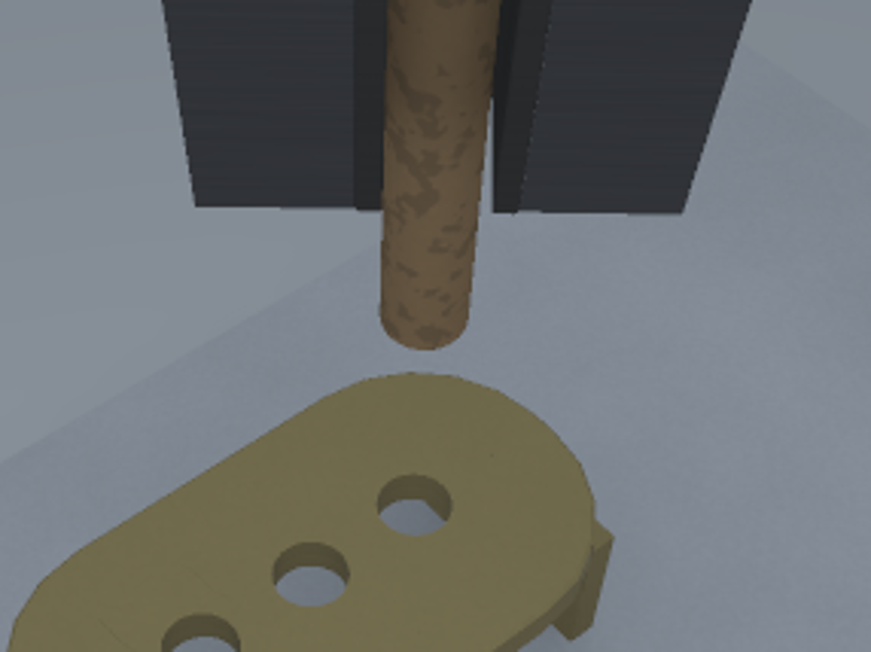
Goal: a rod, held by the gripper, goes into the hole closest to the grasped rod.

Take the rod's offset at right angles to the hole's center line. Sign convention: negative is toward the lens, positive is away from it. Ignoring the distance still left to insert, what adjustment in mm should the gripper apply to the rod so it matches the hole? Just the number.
4
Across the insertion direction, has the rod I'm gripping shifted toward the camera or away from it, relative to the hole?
It has shifted toward the camera.
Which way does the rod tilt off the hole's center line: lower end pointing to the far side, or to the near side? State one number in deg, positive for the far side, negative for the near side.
5.2
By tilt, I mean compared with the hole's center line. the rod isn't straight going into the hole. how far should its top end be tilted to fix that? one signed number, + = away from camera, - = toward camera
+5.2°
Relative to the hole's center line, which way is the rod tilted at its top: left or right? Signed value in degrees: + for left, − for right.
0.4
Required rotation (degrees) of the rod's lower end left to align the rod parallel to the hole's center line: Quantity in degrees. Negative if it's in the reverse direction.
0.4
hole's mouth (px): x=414, y=504
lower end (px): x=424, y=314
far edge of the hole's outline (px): x=416, y=474
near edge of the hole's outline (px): x=412, y=535
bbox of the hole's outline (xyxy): [376, 474, 452, 535]
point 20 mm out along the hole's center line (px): x=425, y=362
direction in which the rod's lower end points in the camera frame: [0.02, 0.50, 0.86]
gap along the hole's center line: 30 mm
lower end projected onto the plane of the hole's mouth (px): x=407, y=539
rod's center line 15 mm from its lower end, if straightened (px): x=434, y=166
